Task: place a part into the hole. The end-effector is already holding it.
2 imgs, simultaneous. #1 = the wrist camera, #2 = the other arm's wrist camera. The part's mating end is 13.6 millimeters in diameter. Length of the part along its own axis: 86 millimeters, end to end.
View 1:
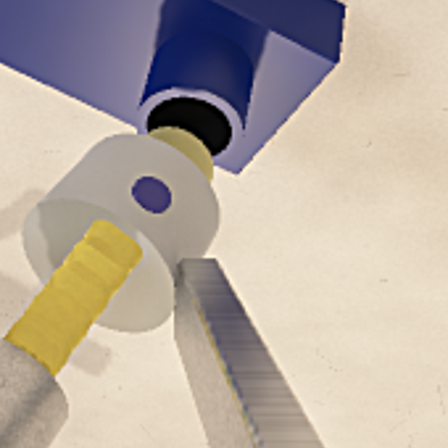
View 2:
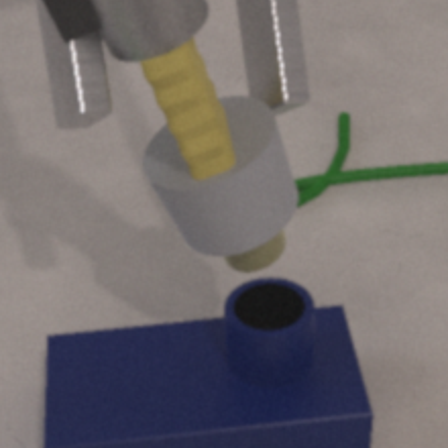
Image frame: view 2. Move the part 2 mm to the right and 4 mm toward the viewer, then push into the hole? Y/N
No. Swing the part's tail end 17° to the right and 4° away from the viewer, pivoting on its tip. Then make that move, and slide it straight in.
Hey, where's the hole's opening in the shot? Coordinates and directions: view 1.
(188, 129)
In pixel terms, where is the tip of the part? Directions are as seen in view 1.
(178, 159)
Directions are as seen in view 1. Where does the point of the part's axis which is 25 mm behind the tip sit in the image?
(107, 253)
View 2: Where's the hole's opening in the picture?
(269, 306)
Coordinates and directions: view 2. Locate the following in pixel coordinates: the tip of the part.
(256, 250)
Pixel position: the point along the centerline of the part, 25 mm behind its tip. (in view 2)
(214, 156)
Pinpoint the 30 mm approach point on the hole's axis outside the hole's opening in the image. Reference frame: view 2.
(266, 189)
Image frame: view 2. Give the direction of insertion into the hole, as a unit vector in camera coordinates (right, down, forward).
[0.04, 0.68, 0.73]
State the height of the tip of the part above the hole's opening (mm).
12
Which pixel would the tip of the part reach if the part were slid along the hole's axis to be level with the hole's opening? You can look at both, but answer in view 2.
(257, 294)
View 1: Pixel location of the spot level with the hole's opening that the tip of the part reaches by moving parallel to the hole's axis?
(190, 110)
